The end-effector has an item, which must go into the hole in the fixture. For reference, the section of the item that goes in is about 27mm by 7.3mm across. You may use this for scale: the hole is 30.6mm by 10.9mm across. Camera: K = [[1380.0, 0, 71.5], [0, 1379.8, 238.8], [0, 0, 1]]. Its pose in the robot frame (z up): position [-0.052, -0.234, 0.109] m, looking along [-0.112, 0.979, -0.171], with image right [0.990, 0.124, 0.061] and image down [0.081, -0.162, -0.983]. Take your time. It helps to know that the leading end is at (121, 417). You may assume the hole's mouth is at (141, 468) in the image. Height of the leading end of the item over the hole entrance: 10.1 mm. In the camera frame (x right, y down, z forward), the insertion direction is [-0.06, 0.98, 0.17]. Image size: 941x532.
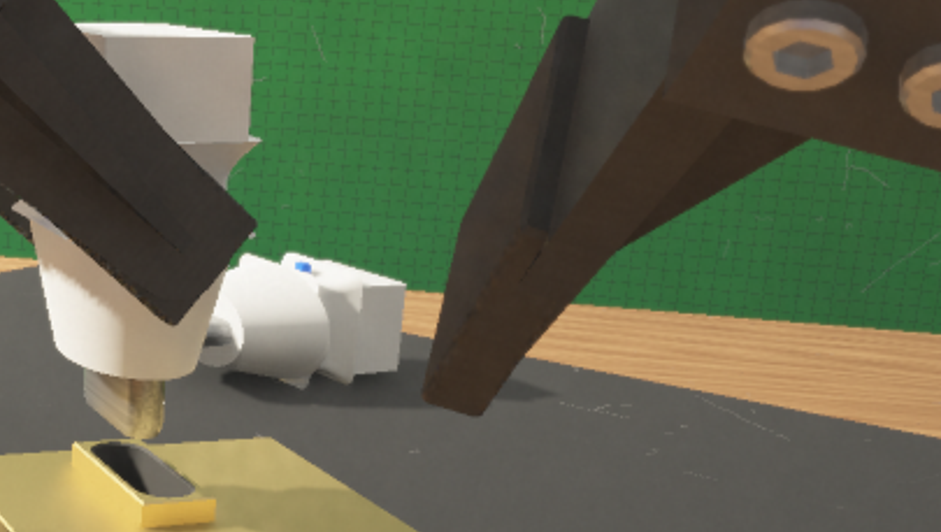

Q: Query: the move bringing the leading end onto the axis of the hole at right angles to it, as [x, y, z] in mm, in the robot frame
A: [4.2, 1.6, 0.0]

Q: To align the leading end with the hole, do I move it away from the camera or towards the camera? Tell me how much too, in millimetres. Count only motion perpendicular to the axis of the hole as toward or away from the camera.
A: away, 1.4 mm

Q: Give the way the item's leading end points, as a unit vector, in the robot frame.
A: [0.03, 0.04, -1.00]

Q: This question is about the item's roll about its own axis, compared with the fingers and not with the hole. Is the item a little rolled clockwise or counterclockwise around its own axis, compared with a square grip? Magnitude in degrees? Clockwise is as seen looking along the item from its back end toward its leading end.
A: 0°

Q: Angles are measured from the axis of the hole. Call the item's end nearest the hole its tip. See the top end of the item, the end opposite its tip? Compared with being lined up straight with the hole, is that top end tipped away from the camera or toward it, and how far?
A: Toward the camera, 2 degrees.

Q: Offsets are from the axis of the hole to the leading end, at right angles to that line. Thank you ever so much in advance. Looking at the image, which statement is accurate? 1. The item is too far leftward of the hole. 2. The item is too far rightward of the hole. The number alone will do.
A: 1

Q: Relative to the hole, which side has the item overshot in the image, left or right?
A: Left

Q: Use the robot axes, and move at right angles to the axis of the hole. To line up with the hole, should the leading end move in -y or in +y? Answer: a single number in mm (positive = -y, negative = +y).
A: -1.6

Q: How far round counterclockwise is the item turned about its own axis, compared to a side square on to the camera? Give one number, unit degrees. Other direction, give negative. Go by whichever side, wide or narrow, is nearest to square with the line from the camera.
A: 24

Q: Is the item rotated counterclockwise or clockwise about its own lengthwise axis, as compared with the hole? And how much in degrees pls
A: 0°

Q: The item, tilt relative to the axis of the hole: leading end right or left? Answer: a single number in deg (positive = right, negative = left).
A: 2

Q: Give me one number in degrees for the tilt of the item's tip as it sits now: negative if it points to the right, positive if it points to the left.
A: -2°

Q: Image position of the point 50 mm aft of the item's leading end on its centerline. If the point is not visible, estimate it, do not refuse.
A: (131, 153)

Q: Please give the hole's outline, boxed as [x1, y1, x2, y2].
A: [94, 442, 191, 496]

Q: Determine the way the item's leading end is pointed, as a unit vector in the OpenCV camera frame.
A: [-0.03, 0.98, 0.20]

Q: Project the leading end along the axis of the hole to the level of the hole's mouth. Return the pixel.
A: (118, 468)
